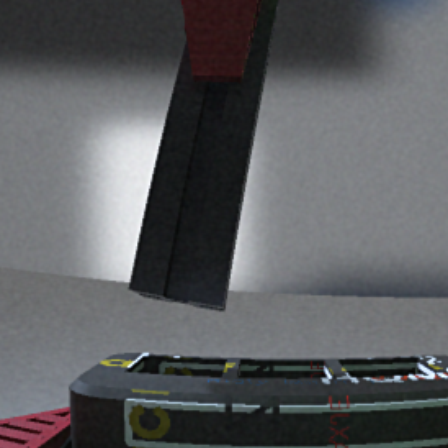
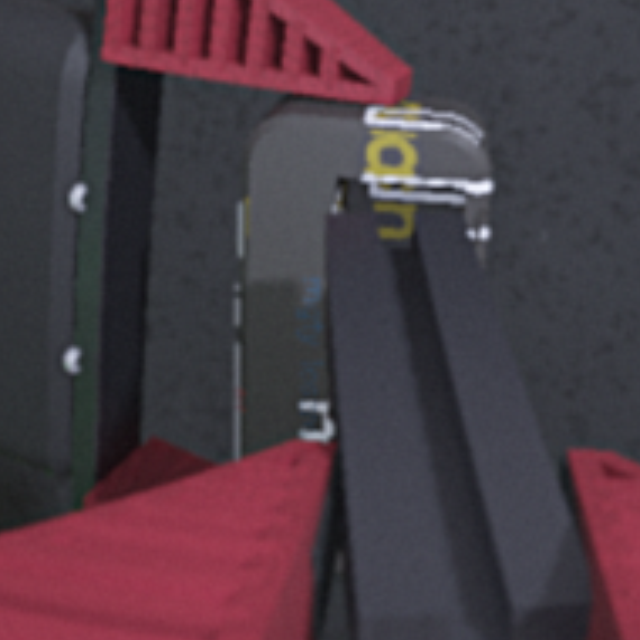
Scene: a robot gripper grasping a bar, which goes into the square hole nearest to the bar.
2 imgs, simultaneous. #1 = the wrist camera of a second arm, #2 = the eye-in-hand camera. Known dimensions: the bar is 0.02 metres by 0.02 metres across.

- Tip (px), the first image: x=179, y=302
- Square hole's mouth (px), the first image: x=179, y=365
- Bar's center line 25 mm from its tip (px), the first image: x=199, y=195
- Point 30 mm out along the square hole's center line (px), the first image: x=181, y=233
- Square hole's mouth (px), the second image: x=397, y=242
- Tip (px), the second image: x=392, y=273
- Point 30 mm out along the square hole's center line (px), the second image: x=382, y=312
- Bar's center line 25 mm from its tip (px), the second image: x=409, y=364
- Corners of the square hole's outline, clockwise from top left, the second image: x=336, y=176, x=466, y=185, x=458, y=305, x=331, y=295
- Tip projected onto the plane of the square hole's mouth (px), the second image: x=399, y=242
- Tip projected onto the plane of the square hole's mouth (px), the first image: x=179, y=365
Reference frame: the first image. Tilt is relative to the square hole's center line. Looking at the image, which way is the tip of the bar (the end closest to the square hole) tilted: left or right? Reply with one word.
left
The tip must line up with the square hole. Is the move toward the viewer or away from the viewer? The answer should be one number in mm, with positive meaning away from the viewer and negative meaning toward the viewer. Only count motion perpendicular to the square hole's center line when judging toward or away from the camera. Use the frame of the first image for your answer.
-0.2
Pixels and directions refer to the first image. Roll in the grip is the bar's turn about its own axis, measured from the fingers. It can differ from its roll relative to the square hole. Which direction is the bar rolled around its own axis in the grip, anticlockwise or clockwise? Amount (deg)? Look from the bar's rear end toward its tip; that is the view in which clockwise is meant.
1° clockwise
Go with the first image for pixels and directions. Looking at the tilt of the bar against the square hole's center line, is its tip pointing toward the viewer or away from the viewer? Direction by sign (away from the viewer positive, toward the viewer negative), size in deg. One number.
-8
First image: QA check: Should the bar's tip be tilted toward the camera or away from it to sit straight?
The tip should be tilted 8° away from the camera.
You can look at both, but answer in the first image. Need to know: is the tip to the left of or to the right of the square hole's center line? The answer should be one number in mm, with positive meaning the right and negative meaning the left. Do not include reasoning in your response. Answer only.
0.1
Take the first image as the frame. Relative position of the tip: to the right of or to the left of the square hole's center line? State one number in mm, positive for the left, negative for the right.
-0.1
